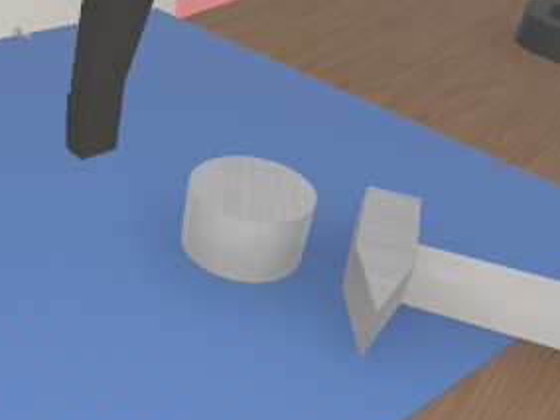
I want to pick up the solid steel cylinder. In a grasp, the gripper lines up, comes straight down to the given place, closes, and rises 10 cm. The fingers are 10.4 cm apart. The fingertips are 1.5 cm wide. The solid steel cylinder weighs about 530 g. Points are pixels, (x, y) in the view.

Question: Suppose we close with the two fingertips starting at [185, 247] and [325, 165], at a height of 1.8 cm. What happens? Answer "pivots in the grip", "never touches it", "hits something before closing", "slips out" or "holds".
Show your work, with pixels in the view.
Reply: Way in: clear.
The fingers overlap it by 1.2 cm from their tips.
Width at the pads: 5.2 cm
Once gripped, the pads press on it head-on.
Weight: about 530 g
Center of mass: [245, 216], 0.0 cm horizontally from the middle of where it's gripped
The pads can hold that.
Answer: holds
